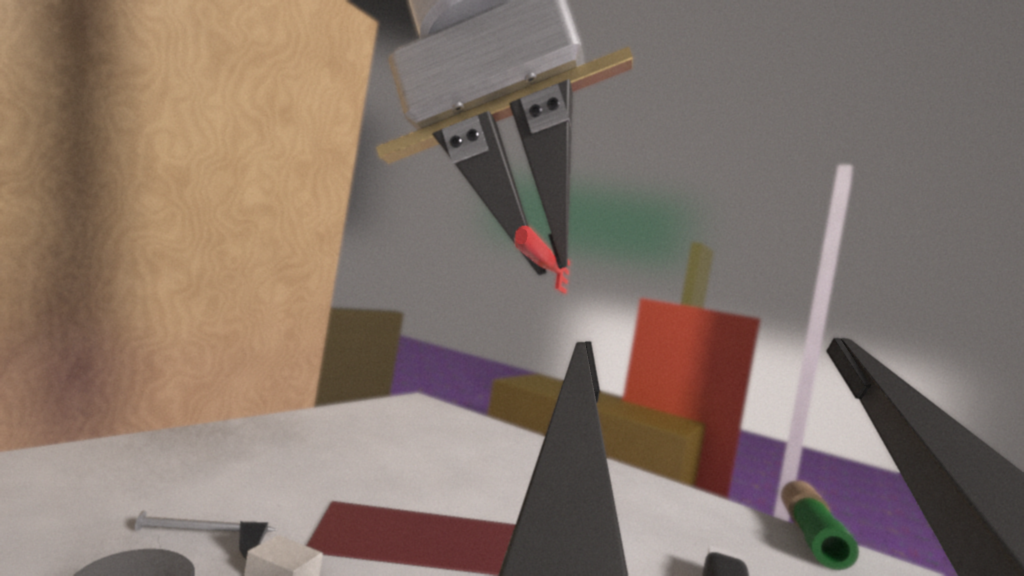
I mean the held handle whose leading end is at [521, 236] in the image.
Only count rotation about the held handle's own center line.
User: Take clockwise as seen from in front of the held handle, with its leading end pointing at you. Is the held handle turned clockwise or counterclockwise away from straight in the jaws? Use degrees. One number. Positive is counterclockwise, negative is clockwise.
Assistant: -25
